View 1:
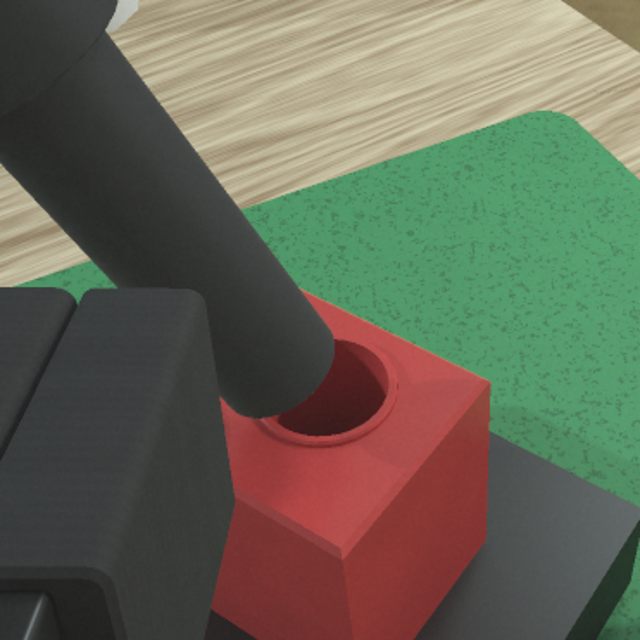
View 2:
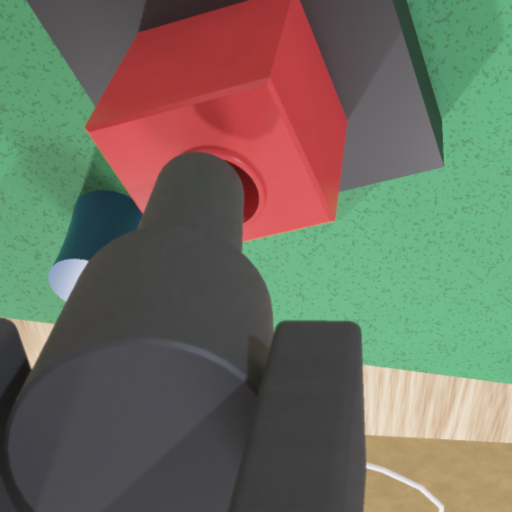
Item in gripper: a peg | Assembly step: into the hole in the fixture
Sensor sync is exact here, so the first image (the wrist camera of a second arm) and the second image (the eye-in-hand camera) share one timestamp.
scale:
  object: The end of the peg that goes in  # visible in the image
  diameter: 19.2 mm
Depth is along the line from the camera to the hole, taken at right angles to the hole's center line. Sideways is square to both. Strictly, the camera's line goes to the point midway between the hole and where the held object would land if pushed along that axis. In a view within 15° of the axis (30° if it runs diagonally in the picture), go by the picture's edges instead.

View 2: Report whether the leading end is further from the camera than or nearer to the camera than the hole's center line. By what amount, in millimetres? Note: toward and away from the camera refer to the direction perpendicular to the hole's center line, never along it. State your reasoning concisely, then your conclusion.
View 2: leading end at (200, 191), hole at (215, 193)
View 1: leading end at (284, 372), hole at (325, 385)
Let g be the gap along the axis, d the offset away from view 2's camera, and s the offset to the right in view 2
s ≈ -3.3 mm
In view 2 it looks 0.6 mm out along the axis: 0.62 g + 0.78 d + 0.01 s = 0.6
In view 1 it looks -5.9 mm across the axis (right is positive): 1.0 d - 0.1 s = -5.9
Solving: g = 8.9 mm, d = -6.2 mm
=> 6.2 mm nearer
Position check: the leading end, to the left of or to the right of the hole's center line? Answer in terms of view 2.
Left
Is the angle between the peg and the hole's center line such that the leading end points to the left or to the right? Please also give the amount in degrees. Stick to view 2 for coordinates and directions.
2° left
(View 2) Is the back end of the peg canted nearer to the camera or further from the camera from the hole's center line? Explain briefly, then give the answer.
Leading end at (200, 191)
50 mm back along its center line: (183, 277)
If it were straight, that would be at (146, 355)
The difference has a component of 70.4 px nearer to the camera
At about 3.85 px/mm, that's 70.4 / 3.85 = 18.3 mm
Its back end leans asin(18.3 / 50) = 21° that way, so its leading end points further from the camera
=> Nearer
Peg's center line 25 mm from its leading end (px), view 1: (198, 270)
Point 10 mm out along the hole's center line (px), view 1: (319, 344)
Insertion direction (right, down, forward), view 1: [-0.01, 0.71, 0.70]
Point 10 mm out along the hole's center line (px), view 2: (207, 219)
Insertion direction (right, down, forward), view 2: [-0.01, -0.71, 0.70]
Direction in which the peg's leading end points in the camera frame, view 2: [-0.20, -0.44, 0.87]
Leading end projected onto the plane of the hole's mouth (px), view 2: (208, 169)
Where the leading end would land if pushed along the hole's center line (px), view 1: (291, 409)
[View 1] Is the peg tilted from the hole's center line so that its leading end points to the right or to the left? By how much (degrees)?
22° right
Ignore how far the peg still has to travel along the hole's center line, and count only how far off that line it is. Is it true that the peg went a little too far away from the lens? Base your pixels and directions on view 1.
No
